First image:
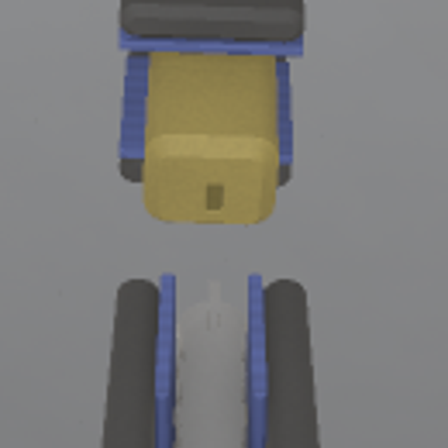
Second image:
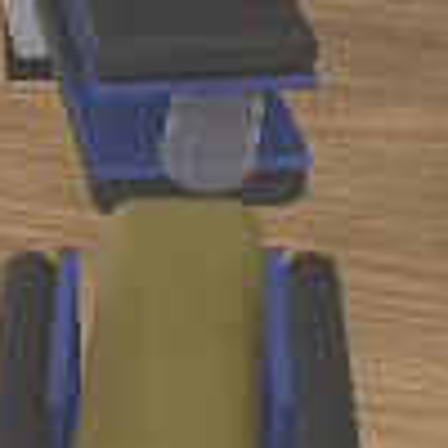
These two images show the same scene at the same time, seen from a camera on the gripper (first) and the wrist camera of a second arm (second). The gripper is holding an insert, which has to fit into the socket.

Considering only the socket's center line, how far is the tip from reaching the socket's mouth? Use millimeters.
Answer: 16.4 mm

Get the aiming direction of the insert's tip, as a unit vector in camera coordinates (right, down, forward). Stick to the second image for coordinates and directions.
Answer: [-0.11, 0.59, -0.80]

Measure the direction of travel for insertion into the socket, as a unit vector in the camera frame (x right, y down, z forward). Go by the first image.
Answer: [0.01, -0.75, 0.67]

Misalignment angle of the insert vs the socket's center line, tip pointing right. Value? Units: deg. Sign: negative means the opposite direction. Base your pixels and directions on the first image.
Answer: 0

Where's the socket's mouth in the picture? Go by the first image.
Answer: (214, 197)

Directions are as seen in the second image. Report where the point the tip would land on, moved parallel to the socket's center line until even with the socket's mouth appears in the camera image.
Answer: (195, 273)

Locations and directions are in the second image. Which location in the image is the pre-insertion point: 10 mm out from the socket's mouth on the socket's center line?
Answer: (201, 217)

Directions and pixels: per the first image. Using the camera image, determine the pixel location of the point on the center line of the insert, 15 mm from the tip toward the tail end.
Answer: (211, 392)

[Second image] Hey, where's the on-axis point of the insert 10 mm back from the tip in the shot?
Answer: (211, 137)

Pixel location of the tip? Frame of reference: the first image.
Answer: (214, 291)

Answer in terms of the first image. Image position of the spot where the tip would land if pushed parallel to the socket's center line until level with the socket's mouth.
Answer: (215, 196)

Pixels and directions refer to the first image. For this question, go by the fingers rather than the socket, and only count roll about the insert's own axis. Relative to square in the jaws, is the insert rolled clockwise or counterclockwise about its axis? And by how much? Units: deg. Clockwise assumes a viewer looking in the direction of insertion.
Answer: 0 degrees

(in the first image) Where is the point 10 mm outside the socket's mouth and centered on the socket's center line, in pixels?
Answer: (213, 253)

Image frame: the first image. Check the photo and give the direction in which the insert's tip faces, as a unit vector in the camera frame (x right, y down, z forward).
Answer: [0.02, -0.78, 0.62]

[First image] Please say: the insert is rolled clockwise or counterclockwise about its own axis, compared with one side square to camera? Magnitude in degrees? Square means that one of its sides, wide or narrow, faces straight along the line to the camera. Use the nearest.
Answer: Hard to tell from this view: somewhere between 29 degrees clockwise and 7 degrees counterclockwise. I'd look again from closer, or from another side.

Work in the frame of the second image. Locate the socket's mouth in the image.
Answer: (197, 272)

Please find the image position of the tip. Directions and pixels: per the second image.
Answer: (202, 185)

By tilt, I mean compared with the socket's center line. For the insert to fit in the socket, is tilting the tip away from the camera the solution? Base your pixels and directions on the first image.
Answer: Yes
